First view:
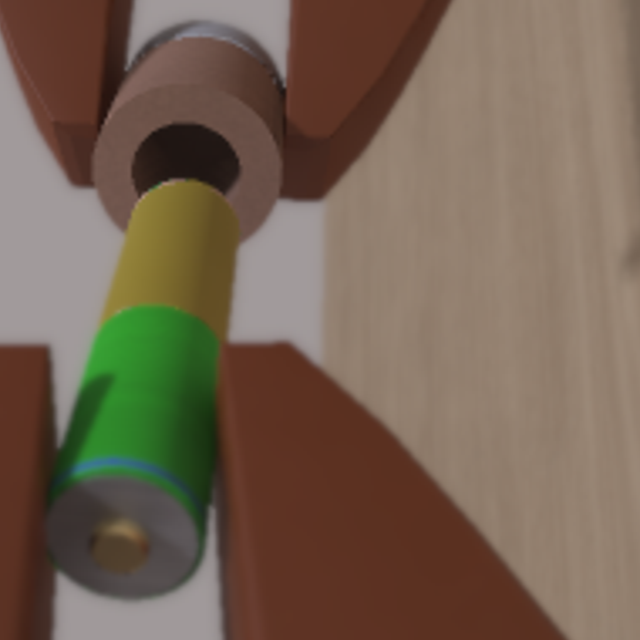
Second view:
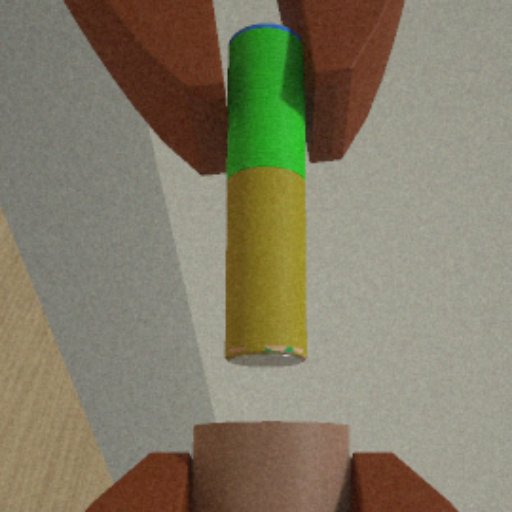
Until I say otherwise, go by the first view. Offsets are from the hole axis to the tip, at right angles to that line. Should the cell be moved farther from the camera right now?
No
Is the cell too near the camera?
No
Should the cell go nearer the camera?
Yes
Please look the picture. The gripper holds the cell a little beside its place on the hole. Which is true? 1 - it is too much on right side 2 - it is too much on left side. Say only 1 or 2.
1
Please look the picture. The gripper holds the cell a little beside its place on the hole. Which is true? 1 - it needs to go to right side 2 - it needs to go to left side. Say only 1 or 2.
2
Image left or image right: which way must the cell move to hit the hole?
Image left
